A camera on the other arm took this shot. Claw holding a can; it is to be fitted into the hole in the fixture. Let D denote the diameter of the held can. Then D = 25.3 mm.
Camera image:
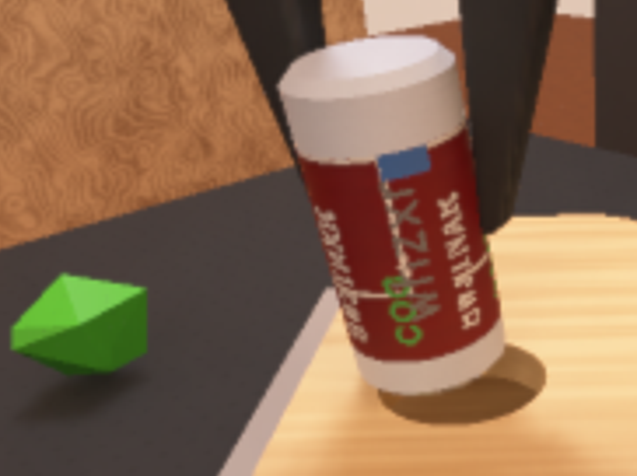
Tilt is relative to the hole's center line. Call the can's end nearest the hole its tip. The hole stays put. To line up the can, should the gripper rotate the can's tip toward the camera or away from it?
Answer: Rotate the tip 3° toward the camera.
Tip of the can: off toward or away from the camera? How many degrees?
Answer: Away, 3°
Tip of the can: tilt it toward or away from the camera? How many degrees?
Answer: Toward, 3°
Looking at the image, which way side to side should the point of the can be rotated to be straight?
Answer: Left
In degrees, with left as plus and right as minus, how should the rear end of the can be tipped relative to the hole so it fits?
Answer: -6°
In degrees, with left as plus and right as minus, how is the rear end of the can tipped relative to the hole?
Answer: +6°
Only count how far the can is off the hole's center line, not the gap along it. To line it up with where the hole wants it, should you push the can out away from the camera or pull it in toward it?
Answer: Pull in
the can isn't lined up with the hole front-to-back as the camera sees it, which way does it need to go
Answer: forward, toward the camera
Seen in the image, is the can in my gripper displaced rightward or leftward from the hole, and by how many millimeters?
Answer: Leftward, 4 mm
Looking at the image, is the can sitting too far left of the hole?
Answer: Yes
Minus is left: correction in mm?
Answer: 4 mm
